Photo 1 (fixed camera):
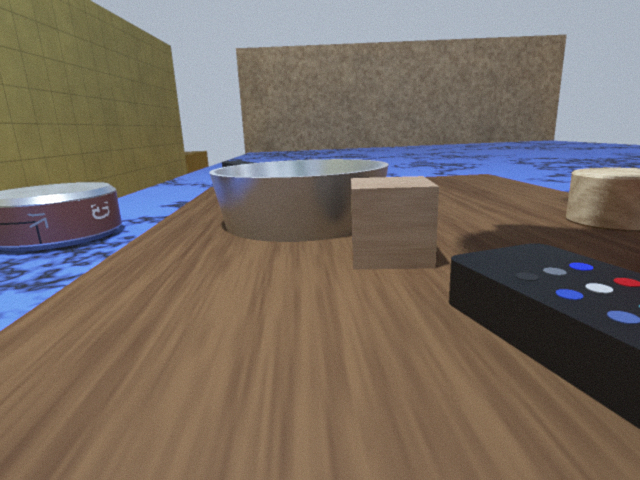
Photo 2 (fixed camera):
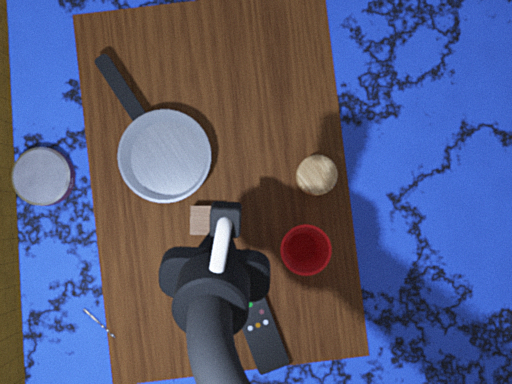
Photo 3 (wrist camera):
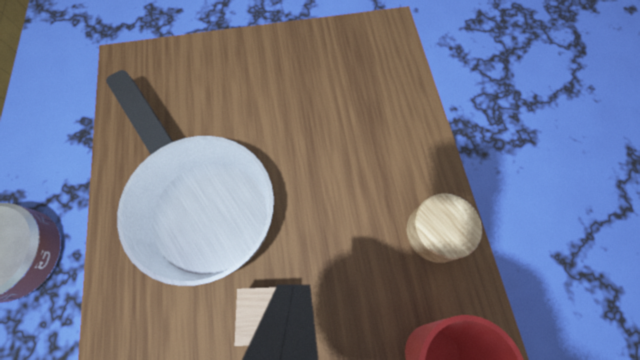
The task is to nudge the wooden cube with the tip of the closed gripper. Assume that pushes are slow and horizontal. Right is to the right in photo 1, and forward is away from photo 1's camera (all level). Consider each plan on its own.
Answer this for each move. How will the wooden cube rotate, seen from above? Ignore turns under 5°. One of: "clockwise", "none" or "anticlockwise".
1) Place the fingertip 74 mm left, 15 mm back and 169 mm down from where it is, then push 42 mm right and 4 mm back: anticlockwise
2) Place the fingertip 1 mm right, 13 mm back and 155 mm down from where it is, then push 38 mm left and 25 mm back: clockwise
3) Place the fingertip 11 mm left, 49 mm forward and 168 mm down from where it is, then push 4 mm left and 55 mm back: clockwise
